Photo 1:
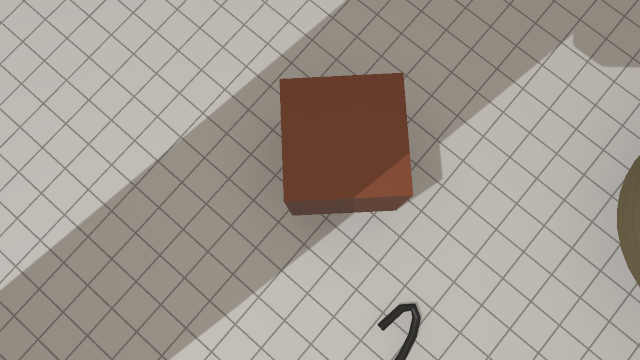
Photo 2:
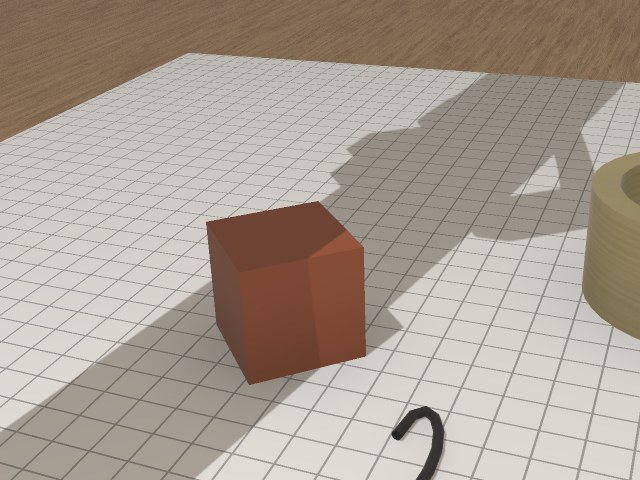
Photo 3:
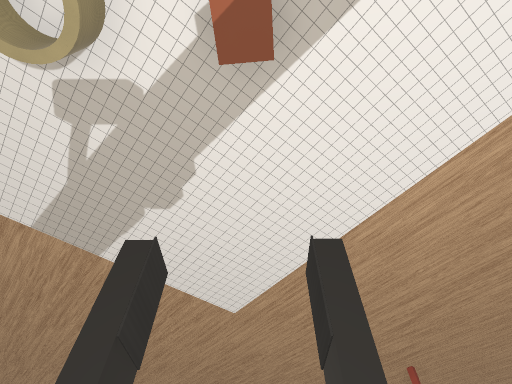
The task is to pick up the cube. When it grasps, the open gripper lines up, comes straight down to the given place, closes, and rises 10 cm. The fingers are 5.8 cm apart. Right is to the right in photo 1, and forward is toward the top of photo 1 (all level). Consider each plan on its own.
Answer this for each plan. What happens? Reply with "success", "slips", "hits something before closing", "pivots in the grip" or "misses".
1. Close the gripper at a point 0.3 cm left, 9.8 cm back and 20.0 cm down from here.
misses
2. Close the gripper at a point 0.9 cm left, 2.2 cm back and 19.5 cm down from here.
hits something before closing
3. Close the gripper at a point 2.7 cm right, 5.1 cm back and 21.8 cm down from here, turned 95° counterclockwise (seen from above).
success
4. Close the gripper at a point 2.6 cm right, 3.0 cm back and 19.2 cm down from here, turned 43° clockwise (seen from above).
slips
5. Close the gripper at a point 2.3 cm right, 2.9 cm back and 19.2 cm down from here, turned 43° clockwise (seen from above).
slips
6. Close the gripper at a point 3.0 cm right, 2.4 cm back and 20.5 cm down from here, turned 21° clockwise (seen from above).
slips
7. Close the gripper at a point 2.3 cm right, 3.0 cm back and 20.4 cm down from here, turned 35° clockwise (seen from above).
slips
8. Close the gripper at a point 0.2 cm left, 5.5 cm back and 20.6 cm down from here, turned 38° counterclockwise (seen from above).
hits something before closing
